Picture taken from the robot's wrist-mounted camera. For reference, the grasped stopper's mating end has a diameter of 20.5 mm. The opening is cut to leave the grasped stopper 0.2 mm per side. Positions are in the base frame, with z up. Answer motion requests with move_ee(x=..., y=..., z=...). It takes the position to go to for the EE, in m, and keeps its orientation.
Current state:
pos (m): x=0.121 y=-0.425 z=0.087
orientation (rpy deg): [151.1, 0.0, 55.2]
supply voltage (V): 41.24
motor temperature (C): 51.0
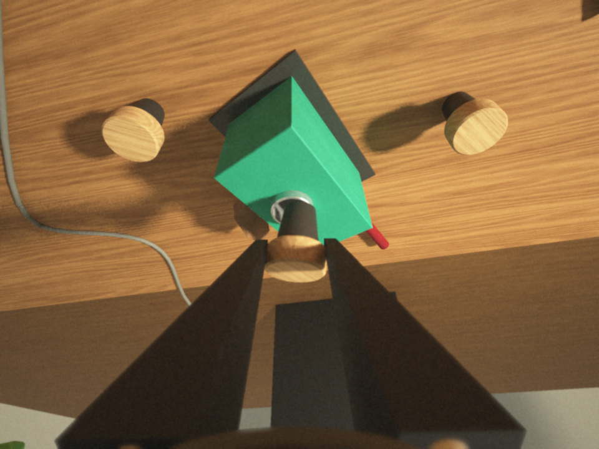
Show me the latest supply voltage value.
41.24 V
